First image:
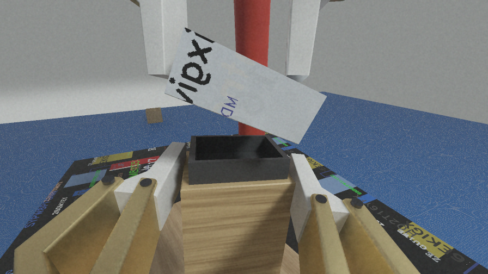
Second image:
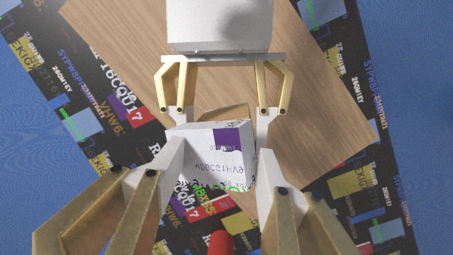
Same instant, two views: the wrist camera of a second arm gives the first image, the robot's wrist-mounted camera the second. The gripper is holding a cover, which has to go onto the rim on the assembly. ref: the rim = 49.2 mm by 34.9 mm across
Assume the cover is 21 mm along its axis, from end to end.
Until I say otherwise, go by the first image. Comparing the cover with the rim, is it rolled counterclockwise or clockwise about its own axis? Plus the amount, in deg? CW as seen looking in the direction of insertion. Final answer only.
3.5° clockwise

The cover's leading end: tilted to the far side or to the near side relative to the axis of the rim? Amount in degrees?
1.1° to the far side

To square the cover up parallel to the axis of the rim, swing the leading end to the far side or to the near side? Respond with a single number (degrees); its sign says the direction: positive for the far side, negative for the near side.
-1.1

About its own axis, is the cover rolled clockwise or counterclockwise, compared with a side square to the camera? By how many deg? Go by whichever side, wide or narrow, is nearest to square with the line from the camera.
10.5° counterclockwise

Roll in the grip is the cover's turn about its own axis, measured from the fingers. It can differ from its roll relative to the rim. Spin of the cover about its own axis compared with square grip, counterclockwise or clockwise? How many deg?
18.3° counterclockwise

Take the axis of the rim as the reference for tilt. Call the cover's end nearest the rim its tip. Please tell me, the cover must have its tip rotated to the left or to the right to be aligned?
To the right.

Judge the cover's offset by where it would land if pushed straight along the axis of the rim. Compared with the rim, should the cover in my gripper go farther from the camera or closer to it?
It should go farther from the camera.

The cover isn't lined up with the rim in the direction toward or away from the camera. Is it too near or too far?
Too near
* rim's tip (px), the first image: x=236, y=146
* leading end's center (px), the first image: x=233, y=107
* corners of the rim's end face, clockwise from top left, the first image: x=191, y=135, x=268, y=134, x=290, y=159, x=188, y=162
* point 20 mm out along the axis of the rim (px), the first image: x=238, y=110
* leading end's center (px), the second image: x=219, y=147
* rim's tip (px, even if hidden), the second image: x=221, y=149
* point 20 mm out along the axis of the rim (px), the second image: x=218, y=160
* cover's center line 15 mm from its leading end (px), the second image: x=208, y=155
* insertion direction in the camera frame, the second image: [0.10, -0.29, 0.95]
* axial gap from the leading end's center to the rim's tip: 24.1 mm
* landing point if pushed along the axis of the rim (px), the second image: x=223, y=136
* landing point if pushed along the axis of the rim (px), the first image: x=231, y=155

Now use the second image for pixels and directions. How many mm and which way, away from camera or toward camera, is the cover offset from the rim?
12.3 mm toward the camera.

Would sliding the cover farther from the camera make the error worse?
No

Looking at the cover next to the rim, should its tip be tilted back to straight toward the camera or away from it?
Its tip should be tilted back away from the camera.

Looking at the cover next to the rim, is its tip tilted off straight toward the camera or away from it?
Its tip is tilted off toward the camera.
